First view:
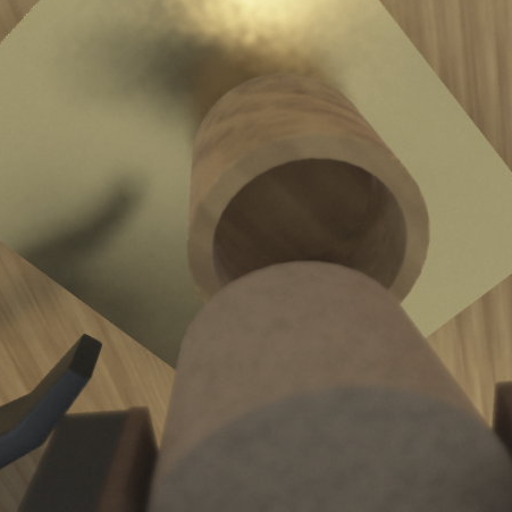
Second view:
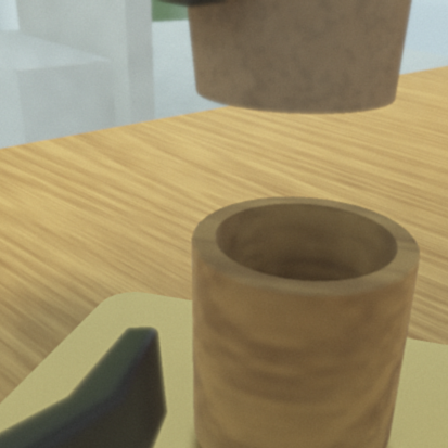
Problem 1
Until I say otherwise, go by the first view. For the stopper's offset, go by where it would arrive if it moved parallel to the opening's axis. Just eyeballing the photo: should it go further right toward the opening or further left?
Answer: It should go further right.
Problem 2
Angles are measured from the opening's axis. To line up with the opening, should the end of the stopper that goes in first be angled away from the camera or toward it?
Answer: toward
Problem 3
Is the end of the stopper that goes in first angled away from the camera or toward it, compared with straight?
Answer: away
